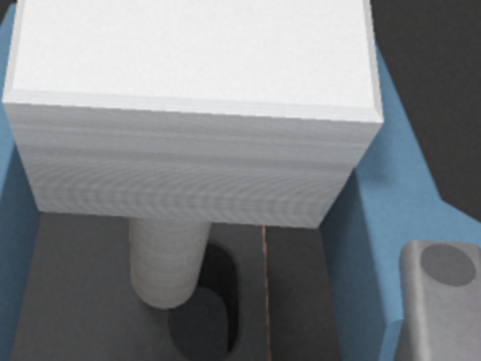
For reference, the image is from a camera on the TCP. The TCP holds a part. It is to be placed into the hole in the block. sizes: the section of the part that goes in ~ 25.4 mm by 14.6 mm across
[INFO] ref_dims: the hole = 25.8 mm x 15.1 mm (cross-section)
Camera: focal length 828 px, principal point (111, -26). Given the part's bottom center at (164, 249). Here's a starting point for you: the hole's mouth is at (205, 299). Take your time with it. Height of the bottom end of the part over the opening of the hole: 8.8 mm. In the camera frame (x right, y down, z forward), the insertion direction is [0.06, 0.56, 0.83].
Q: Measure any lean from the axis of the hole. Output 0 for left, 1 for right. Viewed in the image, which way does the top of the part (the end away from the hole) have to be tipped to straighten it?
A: 0
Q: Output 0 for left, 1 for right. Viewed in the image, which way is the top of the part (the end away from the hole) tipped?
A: 1
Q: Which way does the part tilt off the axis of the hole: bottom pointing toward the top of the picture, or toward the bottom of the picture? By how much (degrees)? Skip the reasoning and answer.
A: Up, 1°
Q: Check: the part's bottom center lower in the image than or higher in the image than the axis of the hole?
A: Higher
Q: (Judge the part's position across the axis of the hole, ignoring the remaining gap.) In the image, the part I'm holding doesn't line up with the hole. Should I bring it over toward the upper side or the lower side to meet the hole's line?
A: lower
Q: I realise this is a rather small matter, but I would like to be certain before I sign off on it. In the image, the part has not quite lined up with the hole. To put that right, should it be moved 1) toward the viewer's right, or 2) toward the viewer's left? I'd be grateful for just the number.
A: 1
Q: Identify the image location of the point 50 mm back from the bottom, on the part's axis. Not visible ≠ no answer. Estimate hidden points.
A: (172, 173)
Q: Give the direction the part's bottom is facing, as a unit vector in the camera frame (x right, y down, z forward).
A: [0.03, 0.54, 0.84]
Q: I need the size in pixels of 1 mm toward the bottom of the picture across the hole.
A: 4.6
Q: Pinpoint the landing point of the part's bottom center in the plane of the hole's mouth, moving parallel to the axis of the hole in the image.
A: (164, 260)
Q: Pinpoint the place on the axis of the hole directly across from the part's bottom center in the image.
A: (206, 289)
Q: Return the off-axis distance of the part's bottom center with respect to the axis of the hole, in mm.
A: 12 mm
